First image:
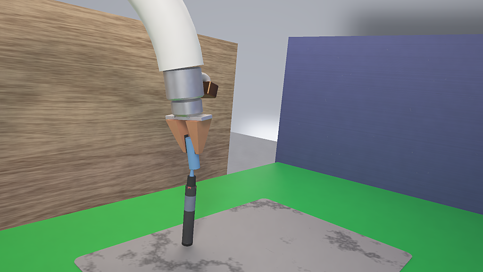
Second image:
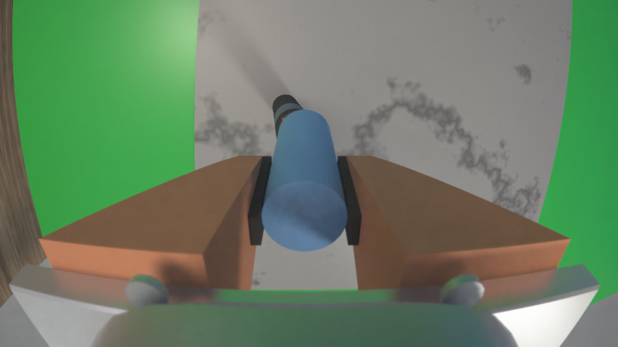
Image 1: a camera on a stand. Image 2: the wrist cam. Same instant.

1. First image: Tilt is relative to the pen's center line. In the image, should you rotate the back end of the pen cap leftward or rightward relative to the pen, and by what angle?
Rightward, 10°
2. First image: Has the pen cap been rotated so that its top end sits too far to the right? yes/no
no
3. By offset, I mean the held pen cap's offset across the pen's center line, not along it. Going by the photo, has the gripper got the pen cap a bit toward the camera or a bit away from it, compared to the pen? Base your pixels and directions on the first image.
A bit away from the camera, 4 mm.
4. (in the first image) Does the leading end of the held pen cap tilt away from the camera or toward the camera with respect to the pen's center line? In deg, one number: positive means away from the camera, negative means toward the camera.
2
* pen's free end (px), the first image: (192, 169)
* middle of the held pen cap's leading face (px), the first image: (194, 168)
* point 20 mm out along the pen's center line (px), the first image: (192, 157)
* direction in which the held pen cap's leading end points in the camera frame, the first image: [0.09, 0.97, 0.21]
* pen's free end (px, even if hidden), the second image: (303, 148)
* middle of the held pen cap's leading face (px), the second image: (304, 134)
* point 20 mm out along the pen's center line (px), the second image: (310, 163)
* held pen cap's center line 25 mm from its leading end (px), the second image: (304, 163)
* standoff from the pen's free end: 2 mm
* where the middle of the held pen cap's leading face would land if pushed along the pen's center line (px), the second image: (304, 133)
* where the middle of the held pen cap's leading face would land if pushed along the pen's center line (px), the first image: (194, 169)
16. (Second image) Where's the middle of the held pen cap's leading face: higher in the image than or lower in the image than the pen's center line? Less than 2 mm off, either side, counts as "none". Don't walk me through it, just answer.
higher
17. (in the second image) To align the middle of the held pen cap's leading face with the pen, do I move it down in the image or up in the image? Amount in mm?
6 mm down
